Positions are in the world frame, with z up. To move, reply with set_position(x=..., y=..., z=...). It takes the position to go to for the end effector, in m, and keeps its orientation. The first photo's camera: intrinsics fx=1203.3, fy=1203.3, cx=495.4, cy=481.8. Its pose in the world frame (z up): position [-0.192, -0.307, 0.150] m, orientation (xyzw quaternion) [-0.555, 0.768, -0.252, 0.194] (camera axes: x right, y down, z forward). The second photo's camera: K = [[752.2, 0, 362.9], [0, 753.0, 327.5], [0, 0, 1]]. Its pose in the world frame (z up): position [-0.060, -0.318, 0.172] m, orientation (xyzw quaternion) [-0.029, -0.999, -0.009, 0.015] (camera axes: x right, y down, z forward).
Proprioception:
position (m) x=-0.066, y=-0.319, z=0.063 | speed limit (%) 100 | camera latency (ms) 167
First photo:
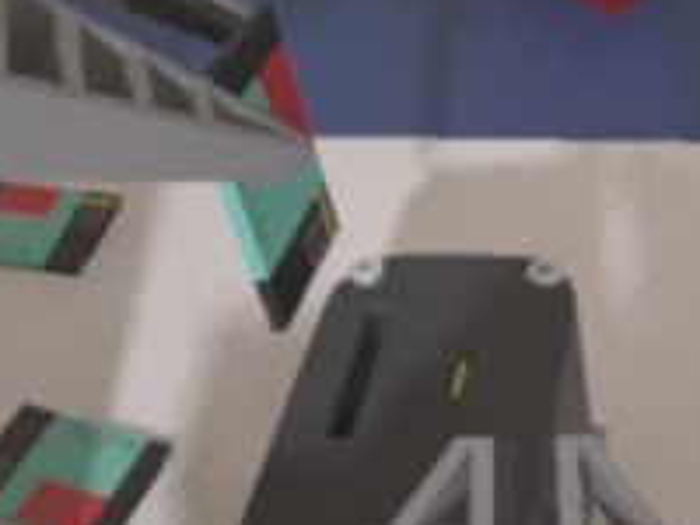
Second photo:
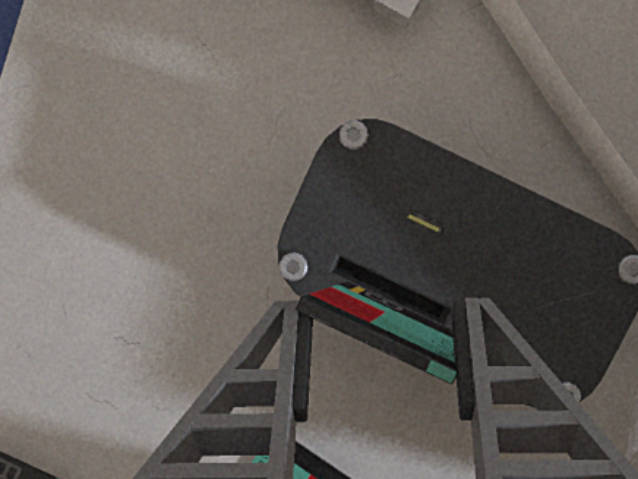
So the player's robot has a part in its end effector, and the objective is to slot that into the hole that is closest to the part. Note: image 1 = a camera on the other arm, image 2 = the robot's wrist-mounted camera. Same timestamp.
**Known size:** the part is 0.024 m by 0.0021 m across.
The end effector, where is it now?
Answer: x=-0.066, y=-0.319, z=0.063
